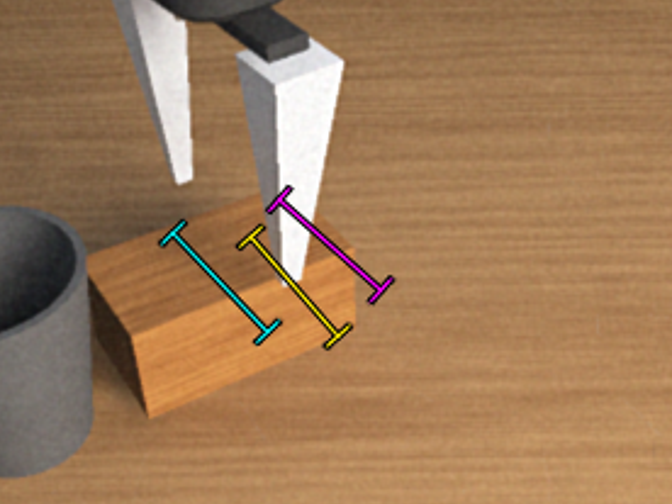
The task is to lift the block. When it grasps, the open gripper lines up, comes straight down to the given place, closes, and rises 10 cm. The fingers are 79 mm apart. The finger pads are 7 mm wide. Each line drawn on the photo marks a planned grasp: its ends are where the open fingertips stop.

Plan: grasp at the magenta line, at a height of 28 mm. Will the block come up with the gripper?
No.
